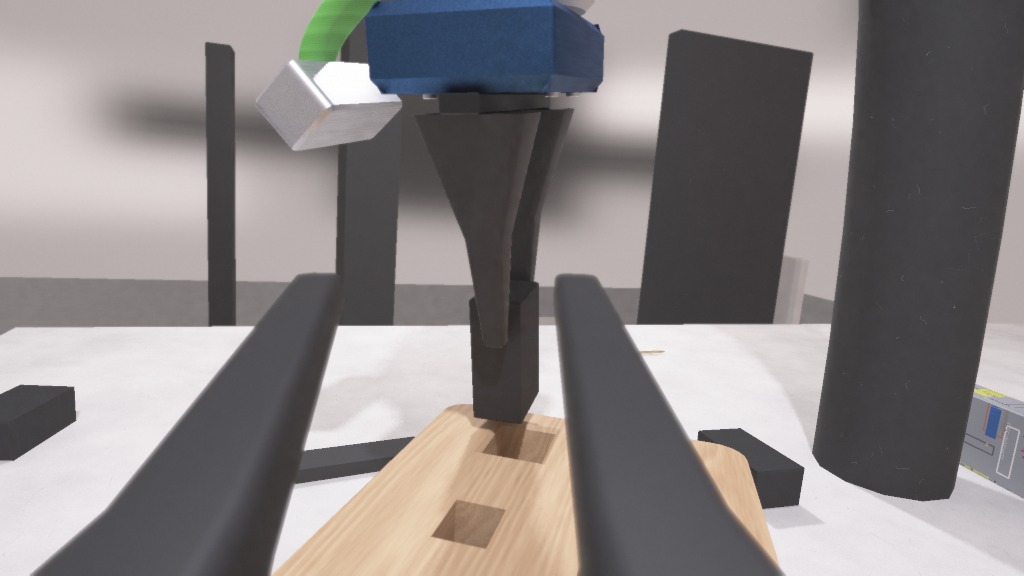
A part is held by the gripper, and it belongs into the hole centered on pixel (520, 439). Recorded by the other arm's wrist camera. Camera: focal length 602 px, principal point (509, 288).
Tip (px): (507, 405)
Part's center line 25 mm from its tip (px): (506, 350)
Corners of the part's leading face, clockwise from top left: (496, 389), (536, 394), (520, 424), (476, 418)
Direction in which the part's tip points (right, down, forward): [0.02, 0.95, 0.30]
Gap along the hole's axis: 7.3 mm
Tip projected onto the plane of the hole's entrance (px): (506, 422)
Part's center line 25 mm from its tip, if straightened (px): (511, 347)

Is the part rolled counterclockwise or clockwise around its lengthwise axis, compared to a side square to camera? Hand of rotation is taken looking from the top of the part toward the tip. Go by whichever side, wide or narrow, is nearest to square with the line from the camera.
Clockwise

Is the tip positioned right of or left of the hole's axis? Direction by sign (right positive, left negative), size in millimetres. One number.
-6.1

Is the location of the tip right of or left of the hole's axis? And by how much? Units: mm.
Left, 6.1 mm

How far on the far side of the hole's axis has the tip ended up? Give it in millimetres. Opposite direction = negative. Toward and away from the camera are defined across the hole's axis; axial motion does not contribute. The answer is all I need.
16.6

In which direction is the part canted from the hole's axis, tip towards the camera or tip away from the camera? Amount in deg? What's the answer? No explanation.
Away, 8 degrees

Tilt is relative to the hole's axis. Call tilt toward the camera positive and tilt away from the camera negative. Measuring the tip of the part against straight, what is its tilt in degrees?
-8°

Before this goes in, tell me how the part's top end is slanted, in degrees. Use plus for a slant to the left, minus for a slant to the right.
+5°

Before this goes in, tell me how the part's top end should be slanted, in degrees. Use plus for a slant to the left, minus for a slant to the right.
-5°
